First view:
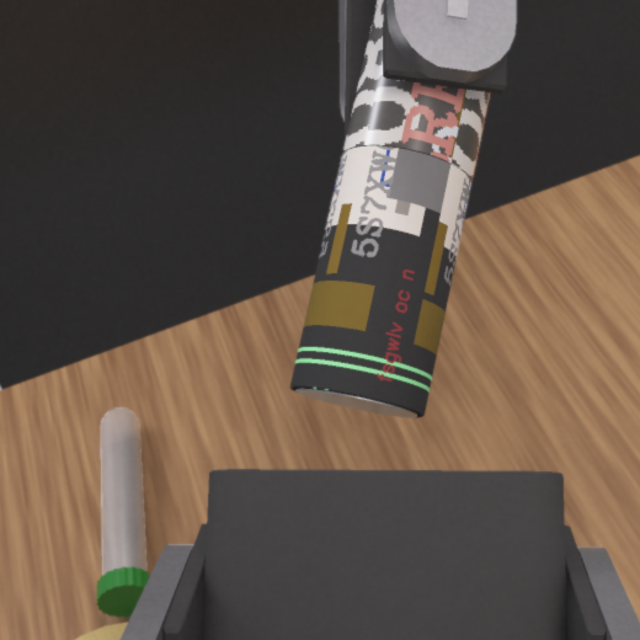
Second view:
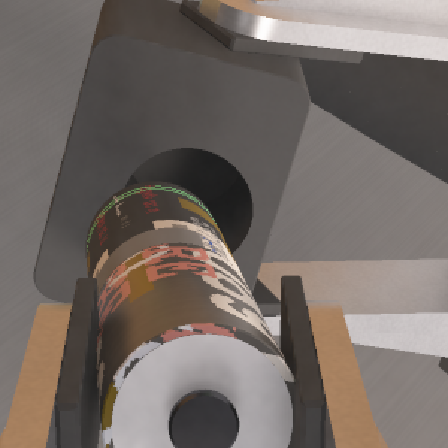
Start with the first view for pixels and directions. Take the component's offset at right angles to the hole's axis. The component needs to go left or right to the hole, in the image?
Right

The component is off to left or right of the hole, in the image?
Left

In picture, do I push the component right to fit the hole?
Yes

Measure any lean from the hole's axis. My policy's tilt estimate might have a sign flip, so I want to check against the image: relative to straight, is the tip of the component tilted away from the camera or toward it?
The tip is tilted away from the camera.

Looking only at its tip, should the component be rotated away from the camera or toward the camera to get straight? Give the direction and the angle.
Toward the camera, 3°

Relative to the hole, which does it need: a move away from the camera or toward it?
toward

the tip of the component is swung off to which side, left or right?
left
